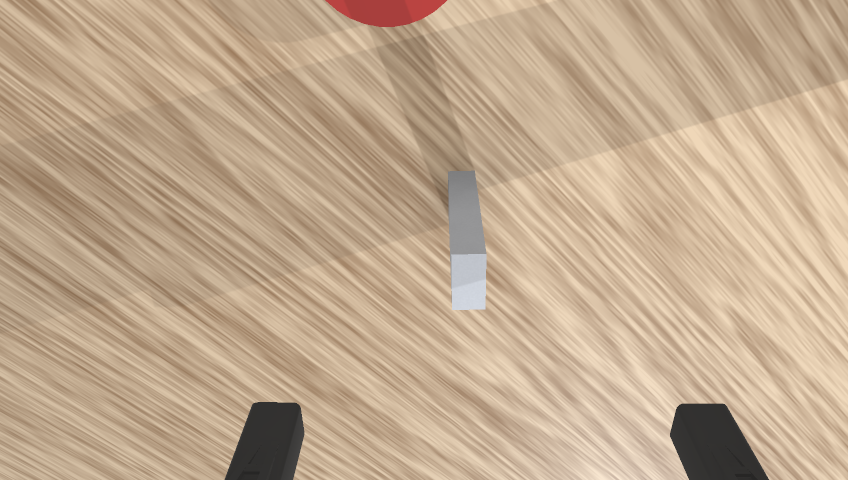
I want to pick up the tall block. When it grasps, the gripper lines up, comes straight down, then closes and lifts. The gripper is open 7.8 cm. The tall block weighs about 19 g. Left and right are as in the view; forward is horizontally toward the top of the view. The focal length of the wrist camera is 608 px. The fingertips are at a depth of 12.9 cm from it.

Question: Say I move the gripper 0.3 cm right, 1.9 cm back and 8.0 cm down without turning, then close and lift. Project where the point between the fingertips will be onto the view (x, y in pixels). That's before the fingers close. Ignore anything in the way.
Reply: [476, 286]

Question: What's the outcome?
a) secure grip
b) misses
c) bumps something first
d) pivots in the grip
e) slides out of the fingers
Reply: b
